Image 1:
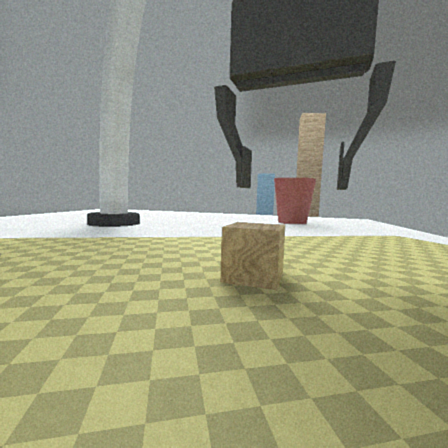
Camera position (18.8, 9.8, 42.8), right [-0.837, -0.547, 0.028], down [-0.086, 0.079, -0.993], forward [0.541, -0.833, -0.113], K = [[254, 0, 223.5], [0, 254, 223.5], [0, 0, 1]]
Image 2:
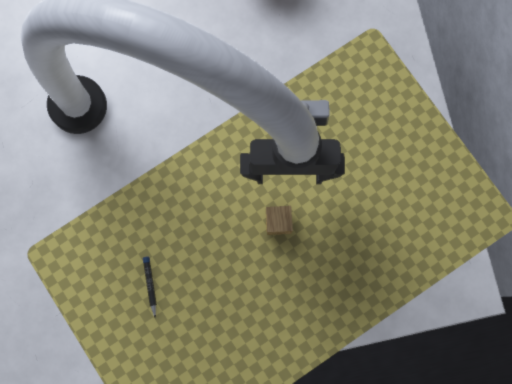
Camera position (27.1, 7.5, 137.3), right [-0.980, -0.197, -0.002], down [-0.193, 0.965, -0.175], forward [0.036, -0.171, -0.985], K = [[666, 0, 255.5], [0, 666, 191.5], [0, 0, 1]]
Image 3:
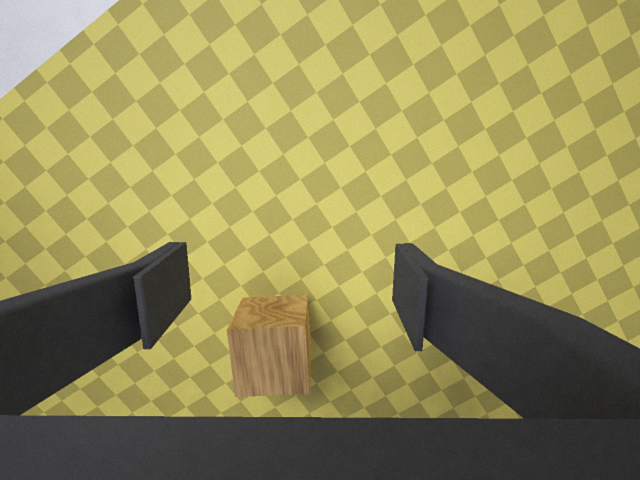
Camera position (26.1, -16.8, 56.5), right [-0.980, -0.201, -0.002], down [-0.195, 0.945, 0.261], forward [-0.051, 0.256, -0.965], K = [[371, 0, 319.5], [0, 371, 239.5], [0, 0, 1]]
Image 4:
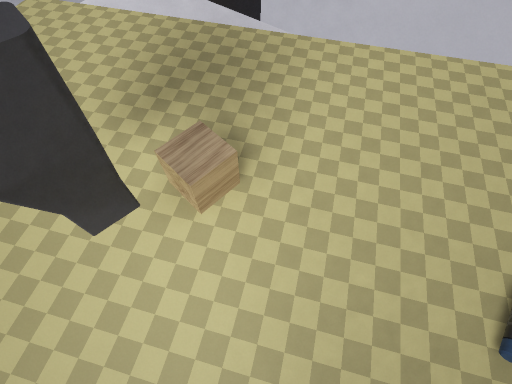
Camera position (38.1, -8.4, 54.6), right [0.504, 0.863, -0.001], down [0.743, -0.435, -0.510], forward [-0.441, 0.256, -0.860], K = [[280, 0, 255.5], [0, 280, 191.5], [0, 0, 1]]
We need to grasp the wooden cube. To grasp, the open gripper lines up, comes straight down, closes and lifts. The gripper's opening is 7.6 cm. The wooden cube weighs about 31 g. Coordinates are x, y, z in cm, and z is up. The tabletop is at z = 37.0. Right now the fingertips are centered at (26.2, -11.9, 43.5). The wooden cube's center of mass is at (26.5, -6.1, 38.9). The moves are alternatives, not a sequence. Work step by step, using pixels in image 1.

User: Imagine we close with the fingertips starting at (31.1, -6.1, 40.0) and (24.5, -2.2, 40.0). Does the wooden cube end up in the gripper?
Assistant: Open fingertips: (203, 229) and (256, 248)
Their height above the table: 3.0 cm
Way in: clear.
The fingers overlap it by 0.7 cm from their tips.
They meet a corner or a slope.
That's too steep for friction to hold.
Answer: No.

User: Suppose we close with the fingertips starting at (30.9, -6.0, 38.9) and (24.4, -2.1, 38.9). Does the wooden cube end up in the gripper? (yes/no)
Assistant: Open fingertips: (203, 243) and (257, 268)
Their height above the table: 1.9 cm
Way in: clear.
The fingers overlap it by 1.8 cm from their tips.
They meet a corner or a slope.
That's too steep for friction to hold.
Answer: no

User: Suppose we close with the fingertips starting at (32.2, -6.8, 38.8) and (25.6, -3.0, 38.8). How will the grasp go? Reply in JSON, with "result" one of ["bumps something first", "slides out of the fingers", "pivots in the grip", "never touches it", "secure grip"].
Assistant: Open fingertips: (197, 241) and (244, 263)
Their height above the table: 1.8 cm
Way in: clear.
The fingers overlap it by 1.9 cm from their tips.
They meet a corner or a slope.
That's too steep for friction to hold.
Answer: {"result": "slides out of the fingers"}
